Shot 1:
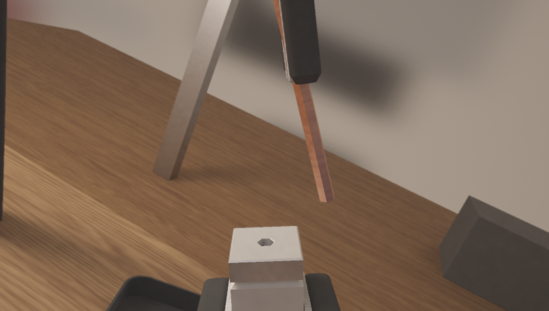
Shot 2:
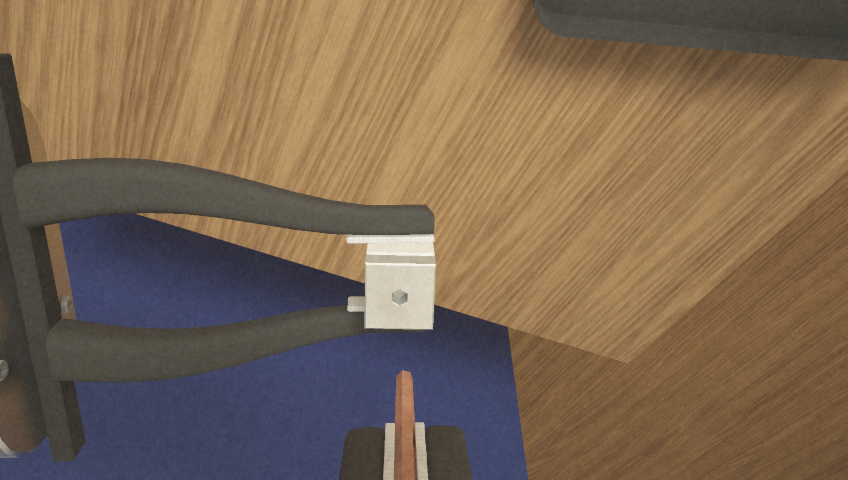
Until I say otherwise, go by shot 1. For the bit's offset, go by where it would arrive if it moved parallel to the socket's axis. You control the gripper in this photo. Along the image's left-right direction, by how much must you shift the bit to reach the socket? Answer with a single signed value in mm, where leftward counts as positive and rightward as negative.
+16.2 mm

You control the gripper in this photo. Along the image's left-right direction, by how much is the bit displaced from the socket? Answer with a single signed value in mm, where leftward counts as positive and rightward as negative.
-16.2 mm

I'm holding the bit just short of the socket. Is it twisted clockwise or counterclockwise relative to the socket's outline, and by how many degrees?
Counterclockwise, 17.3 degrees.

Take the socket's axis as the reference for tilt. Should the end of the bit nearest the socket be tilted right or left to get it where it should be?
left

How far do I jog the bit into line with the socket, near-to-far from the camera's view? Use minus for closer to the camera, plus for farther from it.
-2.8 mm
